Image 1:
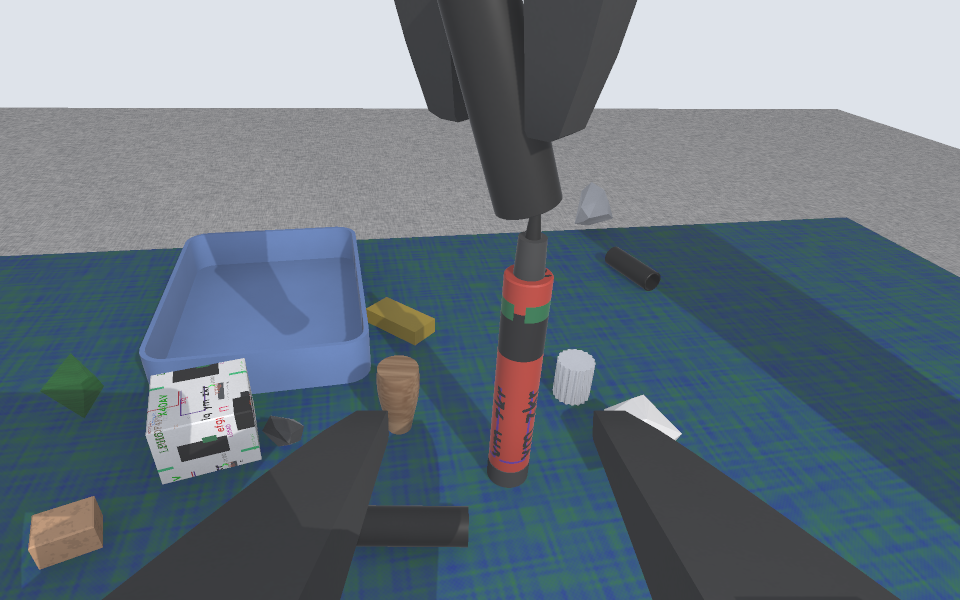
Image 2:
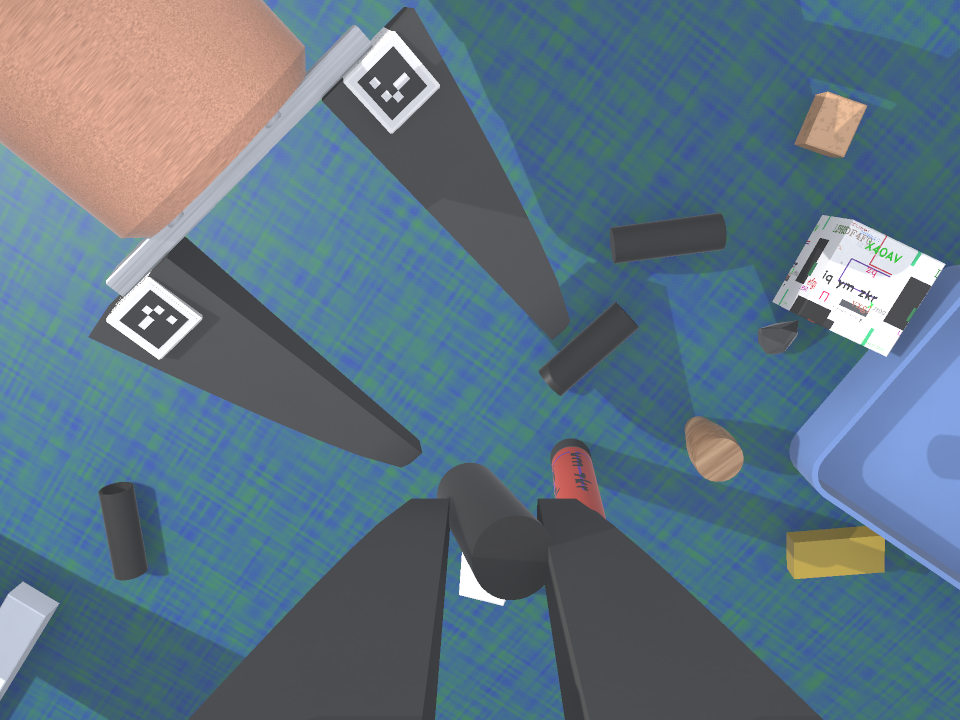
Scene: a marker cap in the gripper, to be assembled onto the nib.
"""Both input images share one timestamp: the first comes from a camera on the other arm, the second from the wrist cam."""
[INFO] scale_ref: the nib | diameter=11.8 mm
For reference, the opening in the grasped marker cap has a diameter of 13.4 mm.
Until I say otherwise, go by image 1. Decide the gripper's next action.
Swing the marker cap's rear end 18° to the right, pivoting on its leading end. Move the marker cap 2 mm to the right and 67 mm further from the camera. Then guide it straight on.
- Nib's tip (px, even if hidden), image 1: [535, 210]
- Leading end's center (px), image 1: [528, 205]
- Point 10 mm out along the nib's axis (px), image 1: [538, 183]
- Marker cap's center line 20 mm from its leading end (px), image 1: [507, 116]
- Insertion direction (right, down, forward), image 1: [-0.05, 0.85, 0.52]
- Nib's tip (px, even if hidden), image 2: [600, 628]
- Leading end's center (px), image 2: [468, 494]
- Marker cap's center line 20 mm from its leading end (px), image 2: [485, 517]
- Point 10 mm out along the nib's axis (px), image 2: [604, 649]
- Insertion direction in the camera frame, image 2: [0.05, -0.26, 0.96]
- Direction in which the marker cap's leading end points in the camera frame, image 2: [-0.20, -0.07, 0.98]
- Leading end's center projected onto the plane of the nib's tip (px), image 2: [475, 449]
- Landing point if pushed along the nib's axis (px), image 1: [517, 312]

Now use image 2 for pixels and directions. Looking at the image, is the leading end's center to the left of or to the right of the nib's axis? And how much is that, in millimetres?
Left, 33 mm
